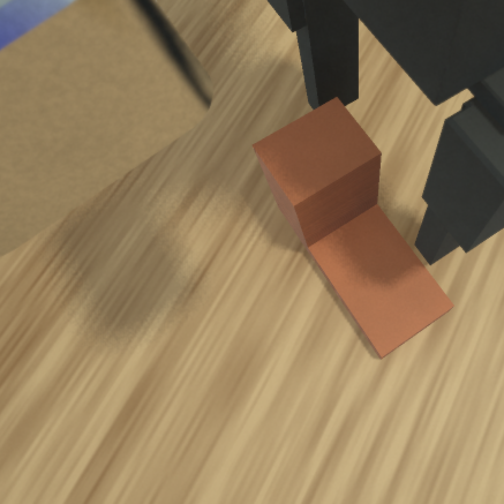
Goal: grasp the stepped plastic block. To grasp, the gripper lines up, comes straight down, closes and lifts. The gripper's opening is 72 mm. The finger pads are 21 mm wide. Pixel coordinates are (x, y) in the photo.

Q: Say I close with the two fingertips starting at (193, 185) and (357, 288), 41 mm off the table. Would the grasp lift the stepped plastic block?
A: No
